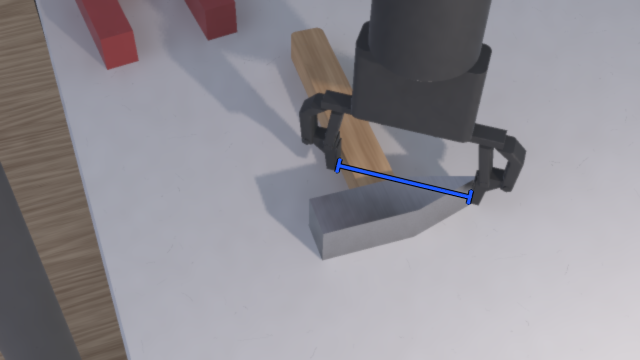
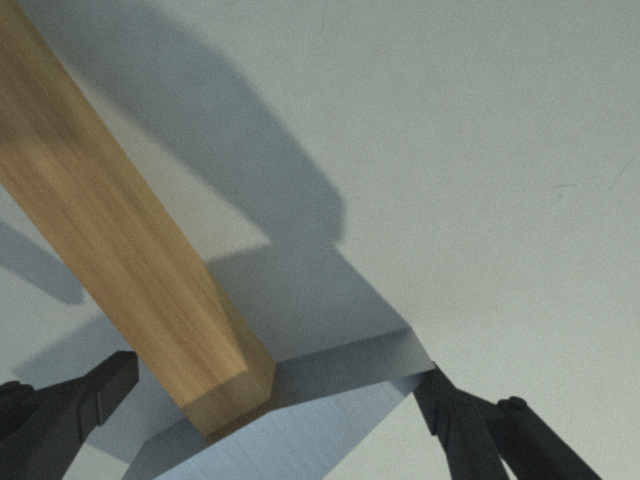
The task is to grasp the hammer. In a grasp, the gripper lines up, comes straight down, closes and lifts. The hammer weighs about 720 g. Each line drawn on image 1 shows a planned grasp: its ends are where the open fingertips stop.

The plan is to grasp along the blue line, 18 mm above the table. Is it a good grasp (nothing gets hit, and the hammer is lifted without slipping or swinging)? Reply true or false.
false
